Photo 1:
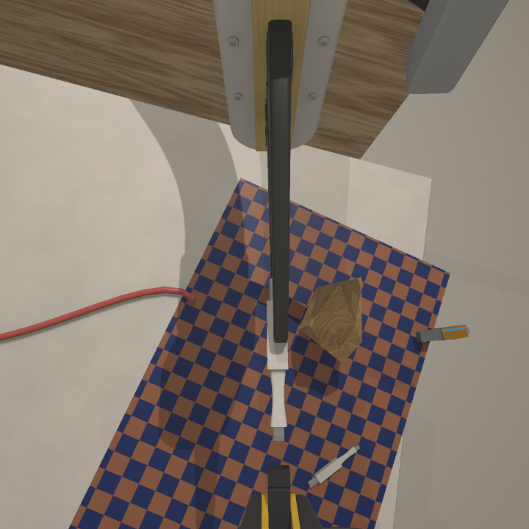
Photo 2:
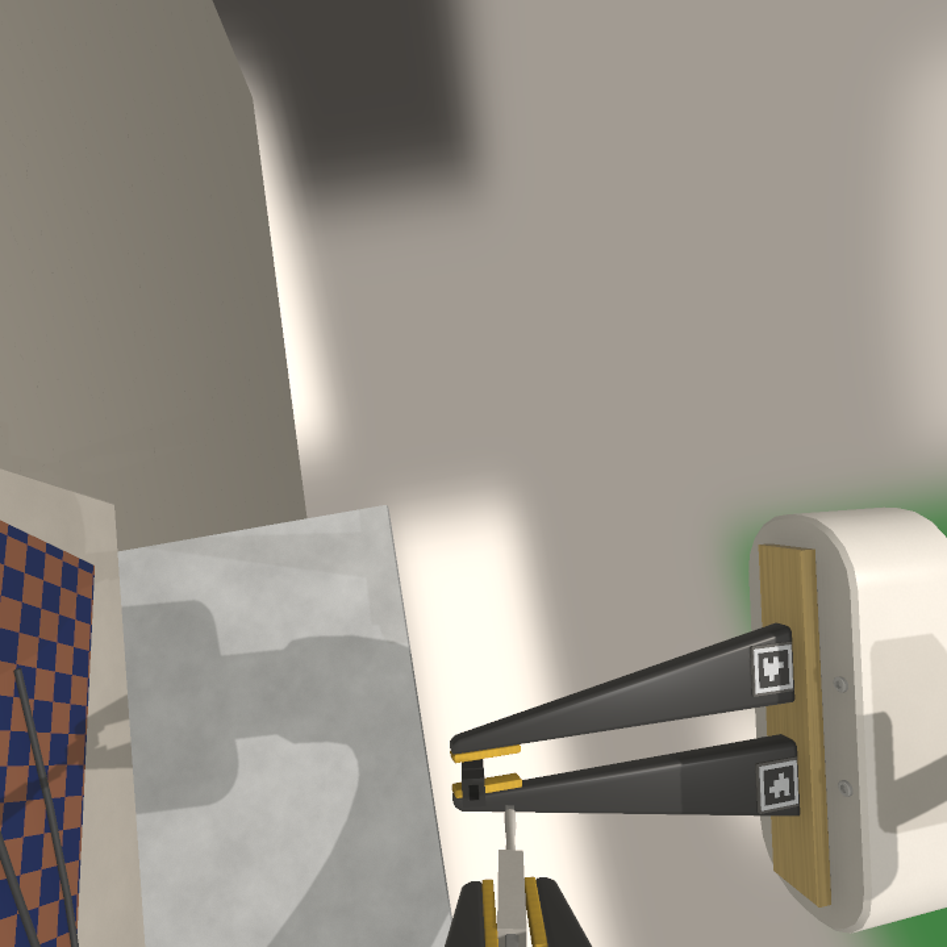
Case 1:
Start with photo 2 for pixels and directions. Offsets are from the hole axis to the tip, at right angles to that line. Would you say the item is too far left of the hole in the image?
No
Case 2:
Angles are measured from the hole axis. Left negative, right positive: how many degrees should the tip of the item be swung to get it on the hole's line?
-4°
